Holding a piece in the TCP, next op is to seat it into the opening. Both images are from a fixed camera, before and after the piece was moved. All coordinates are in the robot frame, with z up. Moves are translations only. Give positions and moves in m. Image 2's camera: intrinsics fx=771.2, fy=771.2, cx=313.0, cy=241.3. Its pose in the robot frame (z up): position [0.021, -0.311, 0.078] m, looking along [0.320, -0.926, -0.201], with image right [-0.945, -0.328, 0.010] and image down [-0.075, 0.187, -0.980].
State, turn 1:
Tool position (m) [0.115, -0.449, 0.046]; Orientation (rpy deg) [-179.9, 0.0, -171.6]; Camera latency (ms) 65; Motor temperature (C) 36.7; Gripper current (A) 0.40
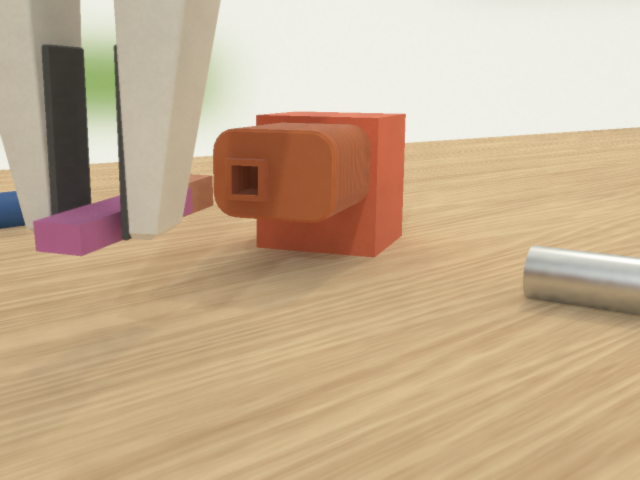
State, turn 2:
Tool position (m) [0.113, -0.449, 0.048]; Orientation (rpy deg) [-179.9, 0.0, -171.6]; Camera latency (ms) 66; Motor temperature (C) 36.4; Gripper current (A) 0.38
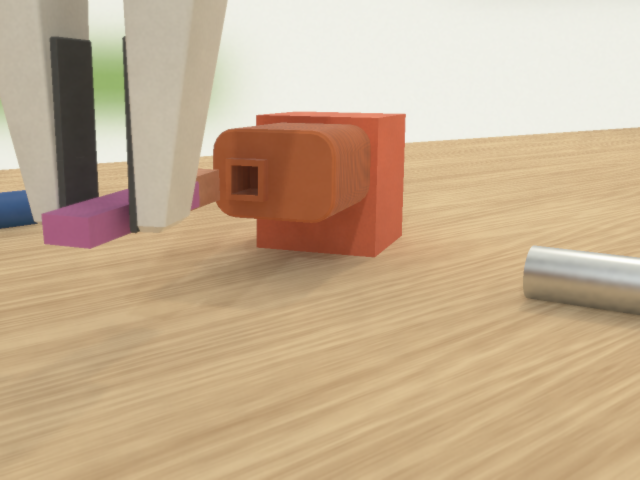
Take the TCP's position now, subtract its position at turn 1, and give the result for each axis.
[-0.002, 0.000, 0.002]
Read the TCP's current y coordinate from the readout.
-0.449 m
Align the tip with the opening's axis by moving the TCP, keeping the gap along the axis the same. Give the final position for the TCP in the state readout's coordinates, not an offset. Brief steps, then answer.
Now at [0.113, -0.449, 0.048]
Move by [0.003, 0.000, -0.003]
x: 0.113 + 0.003 = 0.116
y: -0.449 + 0.000 = -0.449
z: 0.048 - 0.003 = 0.045
=> [0.116, -0.449, 0.045]
